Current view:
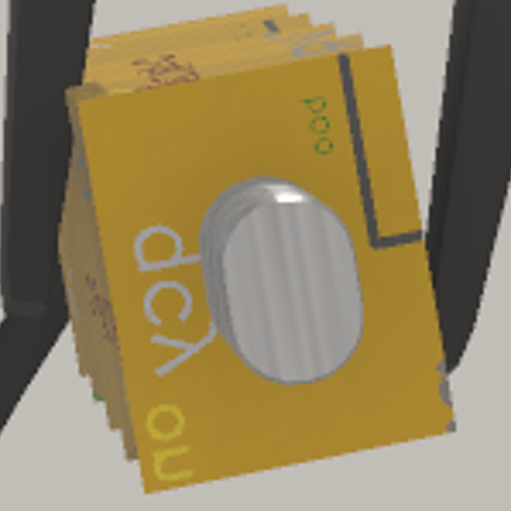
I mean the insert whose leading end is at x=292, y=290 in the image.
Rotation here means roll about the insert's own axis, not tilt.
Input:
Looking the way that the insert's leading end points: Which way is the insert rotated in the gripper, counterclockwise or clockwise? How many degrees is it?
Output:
Clockwise, 19°
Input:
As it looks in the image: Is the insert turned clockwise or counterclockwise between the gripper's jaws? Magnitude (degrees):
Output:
Counterclockwise, 19°
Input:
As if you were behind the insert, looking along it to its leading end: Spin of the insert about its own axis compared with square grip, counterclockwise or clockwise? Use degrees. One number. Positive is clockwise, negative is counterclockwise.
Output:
19
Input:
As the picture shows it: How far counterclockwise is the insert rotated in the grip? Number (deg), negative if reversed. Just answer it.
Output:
19
